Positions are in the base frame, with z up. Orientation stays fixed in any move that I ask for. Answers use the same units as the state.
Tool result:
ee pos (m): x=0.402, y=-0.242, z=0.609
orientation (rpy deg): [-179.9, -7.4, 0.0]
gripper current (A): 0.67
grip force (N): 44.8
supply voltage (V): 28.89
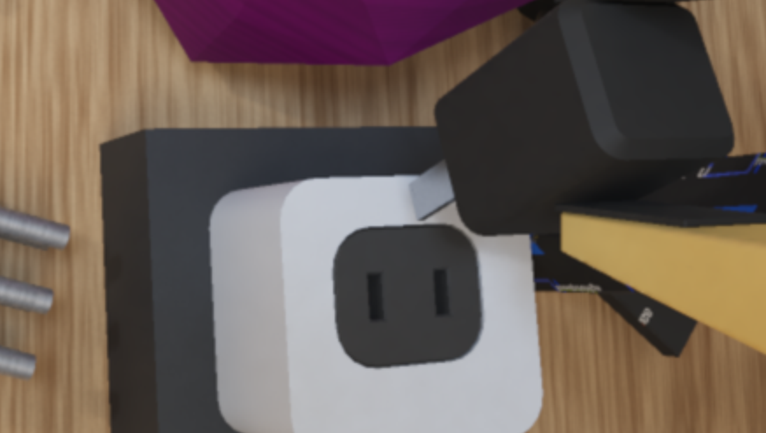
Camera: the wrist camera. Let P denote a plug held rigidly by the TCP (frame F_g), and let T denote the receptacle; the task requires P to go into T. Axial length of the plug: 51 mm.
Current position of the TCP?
x=0.402, y=-0.242, z=0.609
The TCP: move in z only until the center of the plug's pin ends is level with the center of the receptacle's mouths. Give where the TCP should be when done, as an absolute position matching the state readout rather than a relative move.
x=0.402, y=-0.242, z=0.604
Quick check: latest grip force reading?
44.8 N
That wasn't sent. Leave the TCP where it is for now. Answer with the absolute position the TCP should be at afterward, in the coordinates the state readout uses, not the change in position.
x=0.402, y=-0.242, z=0.609
